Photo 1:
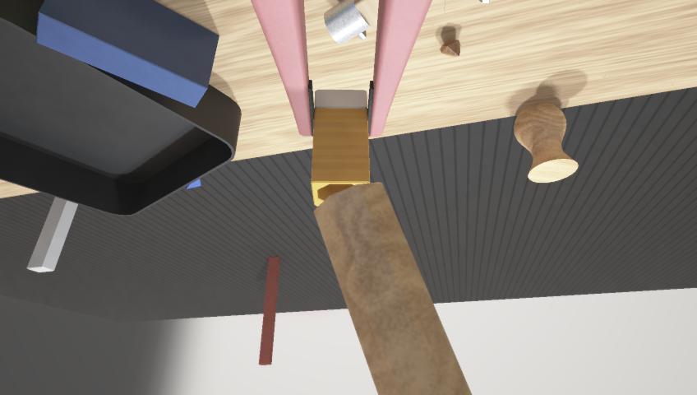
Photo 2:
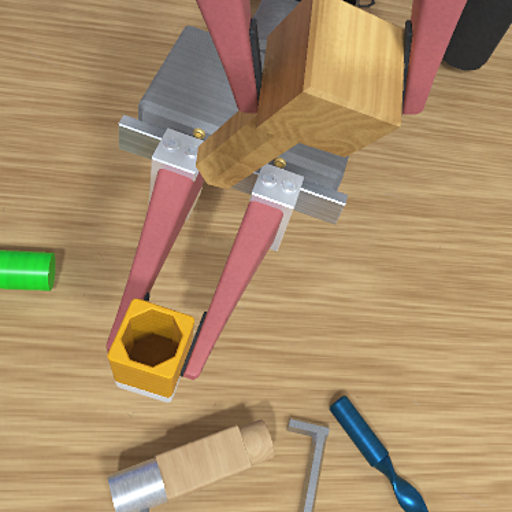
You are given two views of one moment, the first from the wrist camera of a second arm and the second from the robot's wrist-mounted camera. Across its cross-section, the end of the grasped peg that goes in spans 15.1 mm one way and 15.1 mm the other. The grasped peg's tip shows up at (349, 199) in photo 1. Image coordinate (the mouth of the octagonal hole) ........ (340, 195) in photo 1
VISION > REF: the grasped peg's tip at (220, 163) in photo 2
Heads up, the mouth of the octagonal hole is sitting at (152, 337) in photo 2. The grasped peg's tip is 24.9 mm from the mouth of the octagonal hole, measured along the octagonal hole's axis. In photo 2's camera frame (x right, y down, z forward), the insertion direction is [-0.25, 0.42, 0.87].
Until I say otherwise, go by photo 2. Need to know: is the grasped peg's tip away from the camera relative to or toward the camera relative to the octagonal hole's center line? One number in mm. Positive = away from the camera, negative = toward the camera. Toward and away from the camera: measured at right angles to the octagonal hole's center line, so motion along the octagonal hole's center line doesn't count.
+47
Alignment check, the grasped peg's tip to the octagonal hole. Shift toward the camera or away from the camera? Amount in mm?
47 mm toward
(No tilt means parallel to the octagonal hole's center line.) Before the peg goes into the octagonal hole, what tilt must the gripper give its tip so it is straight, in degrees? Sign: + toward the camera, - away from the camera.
+12°
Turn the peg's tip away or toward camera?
toward
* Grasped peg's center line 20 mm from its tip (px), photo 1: (385, 291)
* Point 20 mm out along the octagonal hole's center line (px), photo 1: (340, 249)
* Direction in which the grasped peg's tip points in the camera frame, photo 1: [-0.35, -0.89, 0.31]
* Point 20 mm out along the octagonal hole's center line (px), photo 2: (151, 316)
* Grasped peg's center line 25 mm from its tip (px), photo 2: (255, 137)
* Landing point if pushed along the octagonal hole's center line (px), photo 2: (214, 201)
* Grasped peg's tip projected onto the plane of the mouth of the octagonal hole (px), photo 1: (349, 104)
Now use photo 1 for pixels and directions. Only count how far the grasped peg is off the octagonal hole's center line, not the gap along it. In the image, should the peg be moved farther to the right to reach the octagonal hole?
No
